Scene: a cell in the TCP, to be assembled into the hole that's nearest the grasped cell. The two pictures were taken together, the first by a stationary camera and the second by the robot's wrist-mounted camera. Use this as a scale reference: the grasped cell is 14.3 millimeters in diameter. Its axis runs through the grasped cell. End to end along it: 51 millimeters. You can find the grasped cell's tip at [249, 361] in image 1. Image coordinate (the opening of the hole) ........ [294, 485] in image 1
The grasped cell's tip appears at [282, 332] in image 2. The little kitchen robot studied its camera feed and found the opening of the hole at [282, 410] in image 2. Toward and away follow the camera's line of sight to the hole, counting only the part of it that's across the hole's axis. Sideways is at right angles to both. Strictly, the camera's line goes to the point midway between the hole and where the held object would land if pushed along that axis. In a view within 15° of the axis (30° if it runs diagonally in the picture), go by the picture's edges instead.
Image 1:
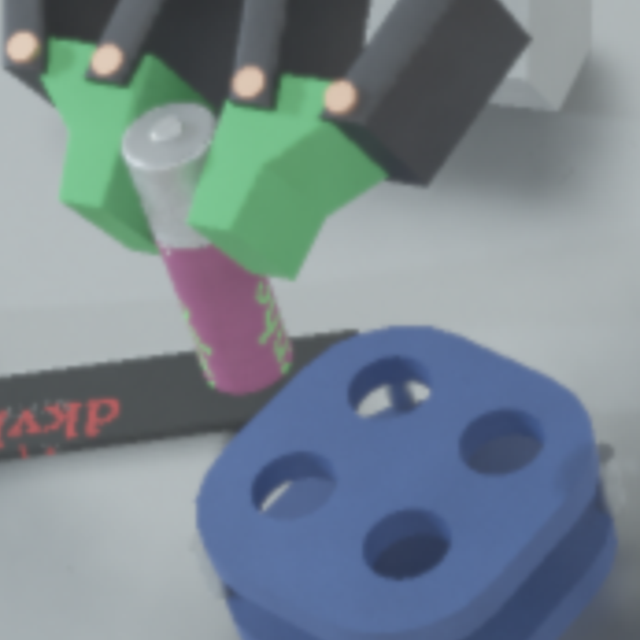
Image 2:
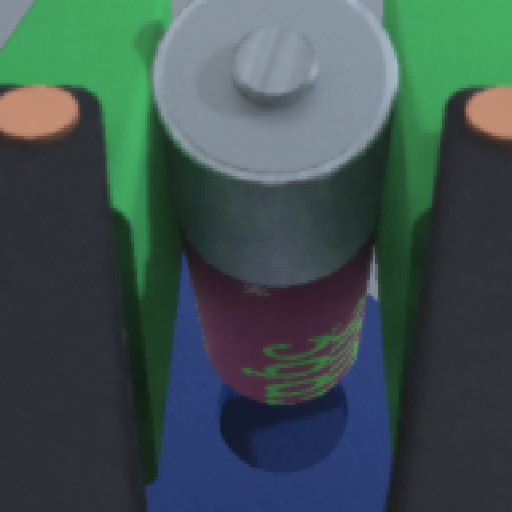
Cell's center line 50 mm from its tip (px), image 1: [168, 133]
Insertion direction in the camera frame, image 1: [0.13, 0.73, 0.67]
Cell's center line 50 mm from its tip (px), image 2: [274, 71]
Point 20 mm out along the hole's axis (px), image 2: [280, 364]
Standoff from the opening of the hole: 30.7 mm
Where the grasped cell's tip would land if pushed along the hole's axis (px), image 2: [284, 409]
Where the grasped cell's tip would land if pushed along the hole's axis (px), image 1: [292, 485]
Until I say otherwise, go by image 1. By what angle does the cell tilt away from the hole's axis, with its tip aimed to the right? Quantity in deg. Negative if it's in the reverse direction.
0
